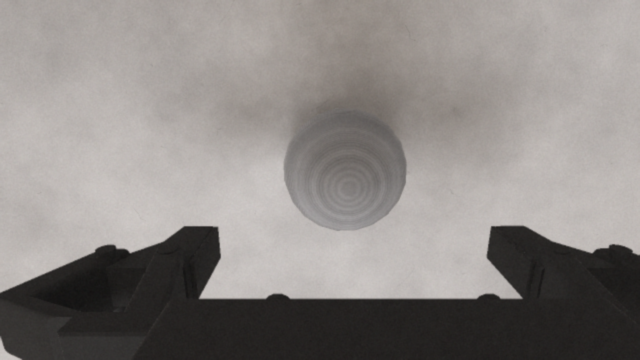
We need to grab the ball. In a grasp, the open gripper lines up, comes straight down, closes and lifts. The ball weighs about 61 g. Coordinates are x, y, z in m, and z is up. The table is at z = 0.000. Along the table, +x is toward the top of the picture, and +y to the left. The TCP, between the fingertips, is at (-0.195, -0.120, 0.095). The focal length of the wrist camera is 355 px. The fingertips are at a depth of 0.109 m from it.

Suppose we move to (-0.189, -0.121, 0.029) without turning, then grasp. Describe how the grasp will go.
It's held firmly, and lifts cleanly.

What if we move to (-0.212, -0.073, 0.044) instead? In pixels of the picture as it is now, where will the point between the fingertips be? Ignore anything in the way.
(239, 224)
